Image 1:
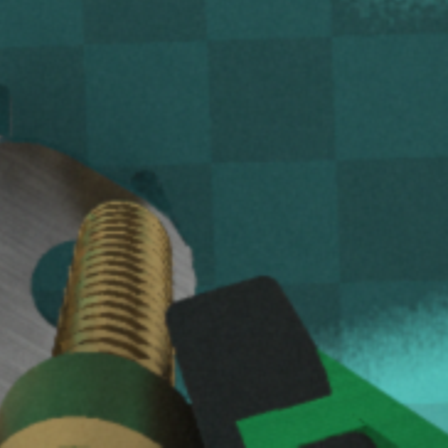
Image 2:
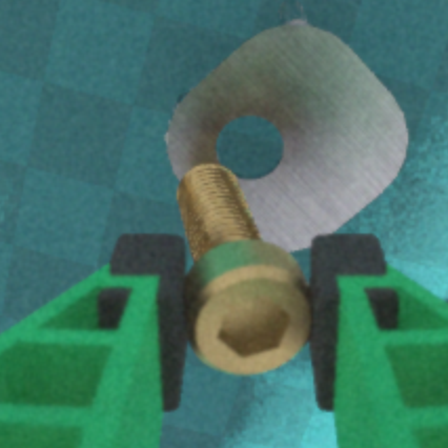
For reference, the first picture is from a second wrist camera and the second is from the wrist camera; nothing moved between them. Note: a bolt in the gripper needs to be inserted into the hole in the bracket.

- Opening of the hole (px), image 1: [78, 286]
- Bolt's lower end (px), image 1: [124, 244]
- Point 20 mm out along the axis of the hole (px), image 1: [94, 391]
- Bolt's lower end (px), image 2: [207, 191]
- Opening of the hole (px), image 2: [249, 148]
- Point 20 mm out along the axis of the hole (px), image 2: [250, 188]
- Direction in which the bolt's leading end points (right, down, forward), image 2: [-0.19, -0.36, 0.91]
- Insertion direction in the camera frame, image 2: [0.00, -0.31, 0.95]
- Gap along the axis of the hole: 5.3 mm
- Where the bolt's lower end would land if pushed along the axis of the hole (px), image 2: [209, 180]
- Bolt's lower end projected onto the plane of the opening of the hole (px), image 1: [118, 223]

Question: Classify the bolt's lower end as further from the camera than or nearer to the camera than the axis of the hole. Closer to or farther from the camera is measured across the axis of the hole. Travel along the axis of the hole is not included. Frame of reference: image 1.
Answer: Nearer

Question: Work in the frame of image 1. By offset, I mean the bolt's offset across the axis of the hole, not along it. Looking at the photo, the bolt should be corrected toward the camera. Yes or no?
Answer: No

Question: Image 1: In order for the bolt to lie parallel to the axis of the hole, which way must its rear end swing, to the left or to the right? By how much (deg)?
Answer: Right, 10.9°

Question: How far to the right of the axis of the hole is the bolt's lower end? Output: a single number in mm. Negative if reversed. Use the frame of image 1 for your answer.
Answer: 7.1

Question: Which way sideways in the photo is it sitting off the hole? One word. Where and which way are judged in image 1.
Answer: right

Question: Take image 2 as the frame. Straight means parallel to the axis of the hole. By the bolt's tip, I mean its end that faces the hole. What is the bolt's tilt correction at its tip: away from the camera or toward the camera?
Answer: The tip needs 2.5° away from the camera.

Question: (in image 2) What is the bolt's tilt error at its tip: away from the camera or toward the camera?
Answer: The tip is off by 2.5° toward the camera.
